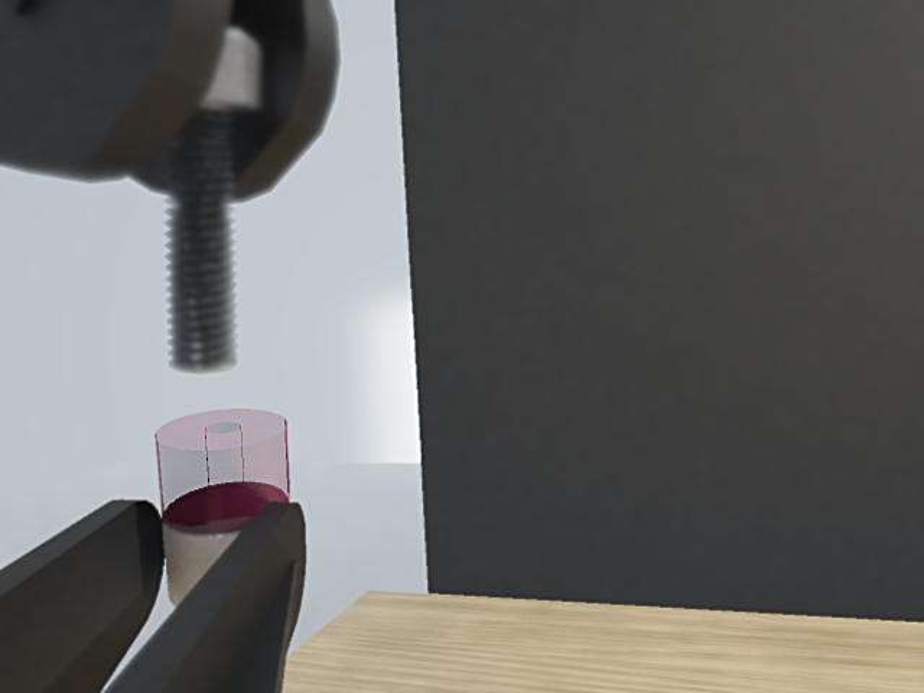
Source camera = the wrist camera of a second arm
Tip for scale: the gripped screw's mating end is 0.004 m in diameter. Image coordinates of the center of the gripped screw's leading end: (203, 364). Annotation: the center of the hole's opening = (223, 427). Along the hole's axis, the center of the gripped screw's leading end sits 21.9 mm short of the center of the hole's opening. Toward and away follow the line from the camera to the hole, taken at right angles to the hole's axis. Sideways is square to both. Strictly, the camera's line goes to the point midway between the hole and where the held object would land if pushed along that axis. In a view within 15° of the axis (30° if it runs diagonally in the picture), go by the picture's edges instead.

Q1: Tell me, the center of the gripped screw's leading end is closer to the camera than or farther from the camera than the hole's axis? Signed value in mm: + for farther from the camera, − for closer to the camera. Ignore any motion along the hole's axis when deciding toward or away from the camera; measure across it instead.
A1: -53.0
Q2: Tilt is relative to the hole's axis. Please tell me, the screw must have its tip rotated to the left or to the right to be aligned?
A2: To the right.
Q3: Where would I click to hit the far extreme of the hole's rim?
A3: (222, 422)
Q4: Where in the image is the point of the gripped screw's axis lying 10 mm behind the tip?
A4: (199, 198)
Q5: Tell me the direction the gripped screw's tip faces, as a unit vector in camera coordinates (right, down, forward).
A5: [-0.07, 0.97, 0.23]
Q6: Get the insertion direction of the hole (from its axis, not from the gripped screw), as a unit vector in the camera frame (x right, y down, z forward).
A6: [-0.02, 0.98, 0.21]
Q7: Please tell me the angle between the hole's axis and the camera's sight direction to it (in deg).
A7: 71
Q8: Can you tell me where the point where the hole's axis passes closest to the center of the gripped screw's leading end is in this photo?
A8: (213, 270)
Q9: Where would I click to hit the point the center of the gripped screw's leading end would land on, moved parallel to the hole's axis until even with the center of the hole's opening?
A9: (224, 677)
